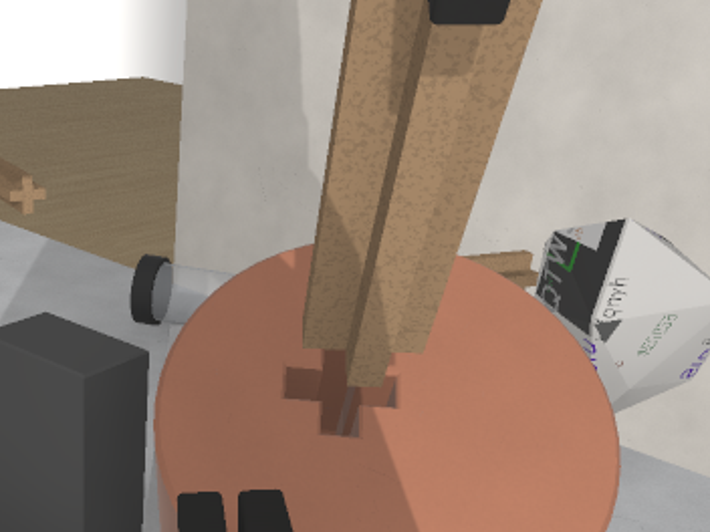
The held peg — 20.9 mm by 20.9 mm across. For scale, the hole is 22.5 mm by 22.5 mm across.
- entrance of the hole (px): (341, 385)
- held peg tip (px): (362, 337)
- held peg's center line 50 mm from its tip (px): (418, 105)
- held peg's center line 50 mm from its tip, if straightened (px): (422, 117)
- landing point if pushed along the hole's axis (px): (340, 414)
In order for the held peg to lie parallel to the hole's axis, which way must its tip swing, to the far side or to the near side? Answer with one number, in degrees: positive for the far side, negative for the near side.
2
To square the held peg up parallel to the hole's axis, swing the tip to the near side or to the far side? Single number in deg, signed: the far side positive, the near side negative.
2
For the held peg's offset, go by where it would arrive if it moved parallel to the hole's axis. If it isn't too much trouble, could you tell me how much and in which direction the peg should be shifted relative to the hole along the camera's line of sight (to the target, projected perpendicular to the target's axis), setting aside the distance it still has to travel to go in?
6.5 mm away from the camera
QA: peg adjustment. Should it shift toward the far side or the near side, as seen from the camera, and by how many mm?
Far side, 6.5 mm
